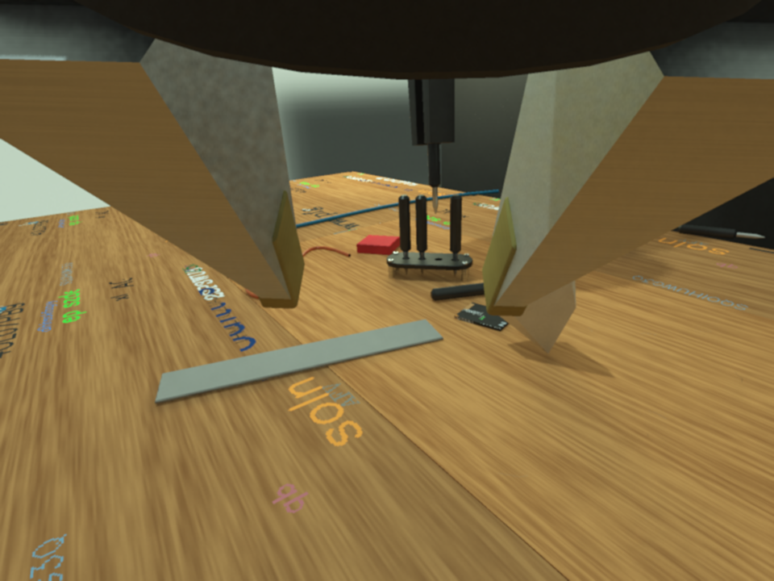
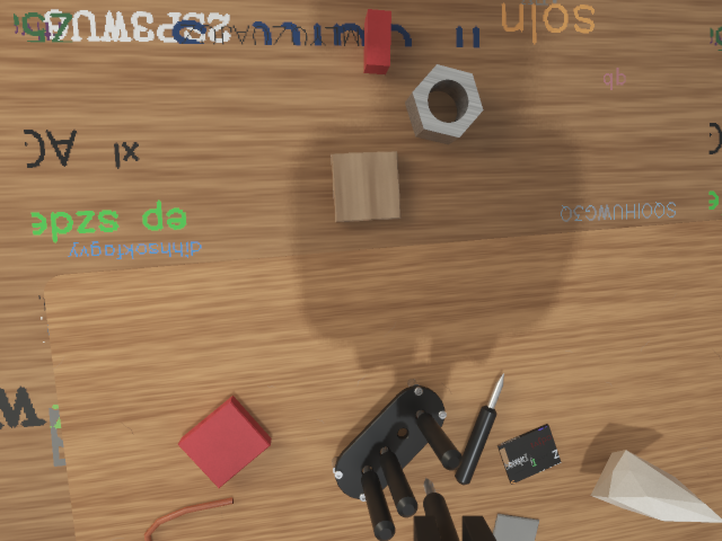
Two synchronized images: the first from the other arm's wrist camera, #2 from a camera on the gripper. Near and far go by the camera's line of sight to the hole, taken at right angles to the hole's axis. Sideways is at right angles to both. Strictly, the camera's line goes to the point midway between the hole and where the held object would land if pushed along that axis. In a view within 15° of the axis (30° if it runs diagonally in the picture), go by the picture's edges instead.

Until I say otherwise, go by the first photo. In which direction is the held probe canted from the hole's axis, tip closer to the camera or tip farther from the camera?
Closer
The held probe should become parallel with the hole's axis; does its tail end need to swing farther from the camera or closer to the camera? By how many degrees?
8 degrees closer
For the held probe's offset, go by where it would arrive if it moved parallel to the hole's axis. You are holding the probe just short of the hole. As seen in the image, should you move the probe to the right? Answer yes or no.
Yes
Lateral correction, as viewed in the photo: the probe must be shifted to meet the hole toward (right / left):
Right
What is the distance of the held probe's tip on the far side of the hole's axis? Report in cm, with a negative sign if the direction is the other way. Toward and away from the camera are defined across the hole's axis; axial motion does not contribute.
-0.38
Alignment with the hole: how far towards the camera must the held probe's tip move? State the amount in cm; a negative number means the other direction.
-0.38
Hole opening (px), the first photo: (438, 259)
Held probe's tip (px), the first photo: (435, 214)
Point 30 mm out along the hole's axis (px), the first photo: (438, 222)
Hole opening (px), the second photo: (403, 434)
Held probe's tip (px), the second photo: (426, 478)
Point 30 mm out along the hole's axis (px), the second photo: (418, 461)
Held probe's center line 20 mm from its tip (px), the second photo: (433, 501)
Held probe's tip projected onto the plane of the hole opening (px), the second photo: (406, 441)
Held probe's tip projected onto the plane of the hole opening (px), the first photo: (435, 261)
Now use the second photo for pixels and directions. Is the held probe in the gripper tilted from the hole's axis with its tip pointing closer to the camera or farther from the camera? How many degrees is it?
7 degrees farther
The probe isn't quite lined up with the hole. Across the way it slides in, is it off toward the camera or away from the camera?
away
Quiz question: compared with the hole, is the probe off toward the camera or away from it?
Away from it
